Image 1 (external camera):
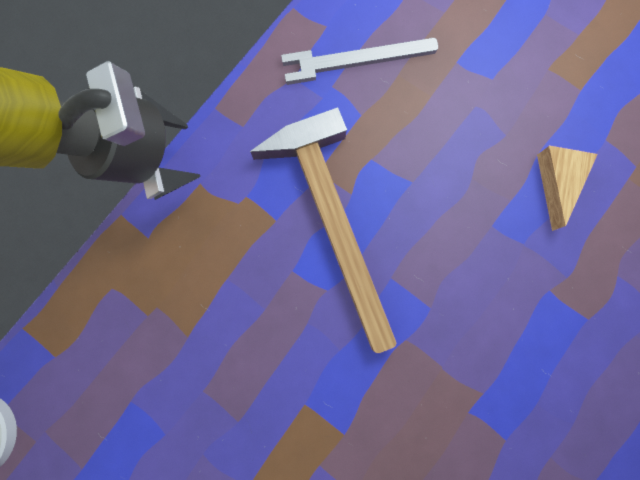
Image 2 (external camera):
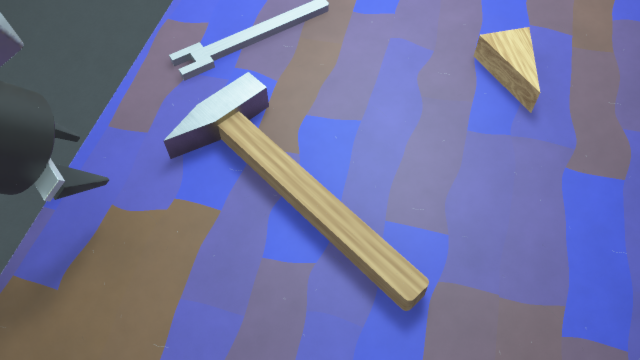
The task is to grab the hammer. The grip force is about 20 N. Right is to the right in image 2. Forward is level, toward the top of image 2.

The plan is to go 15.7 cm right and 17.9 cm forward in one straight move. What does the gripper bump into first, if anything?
Nothing
